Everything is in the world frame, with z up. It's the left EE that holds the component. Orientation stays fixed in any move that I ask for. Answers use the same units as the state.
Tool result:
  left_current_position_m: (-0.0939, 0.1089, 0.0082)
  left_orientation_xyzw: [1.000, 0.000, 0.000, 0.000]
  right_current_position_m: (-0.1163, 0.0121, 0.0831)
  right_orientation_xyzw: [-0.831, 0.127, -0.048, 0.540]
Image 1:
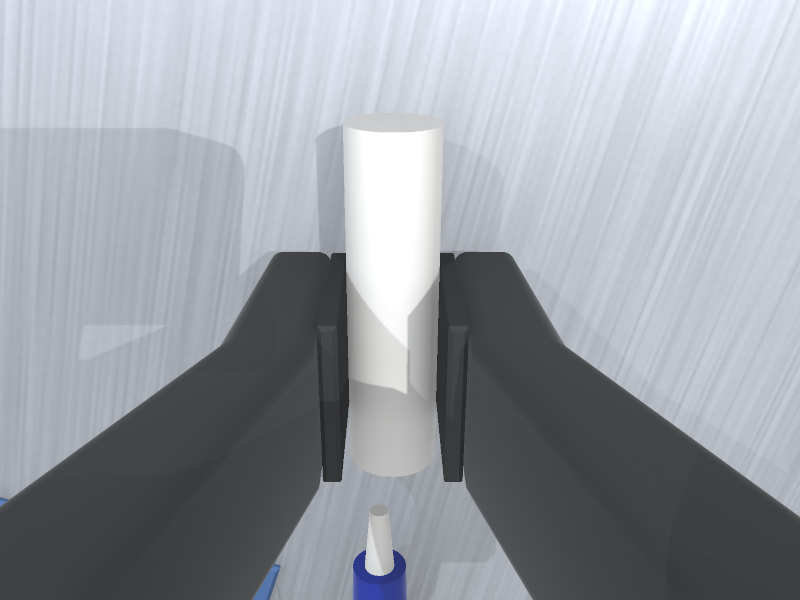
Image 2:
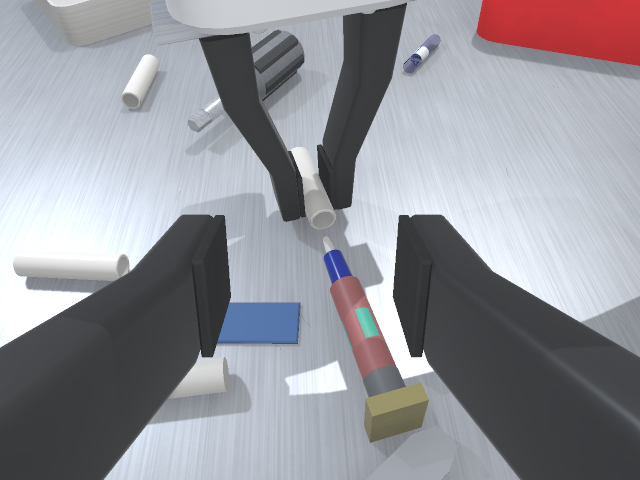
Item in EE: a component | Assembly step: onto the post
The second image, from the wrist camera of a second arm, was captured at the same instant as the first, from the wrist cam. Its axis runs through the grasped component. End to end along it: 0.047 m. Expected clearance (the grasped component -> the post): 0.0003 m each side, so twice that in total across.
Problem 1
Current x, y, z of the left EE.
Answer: (-0.0939, 0.1089, 0.0082)
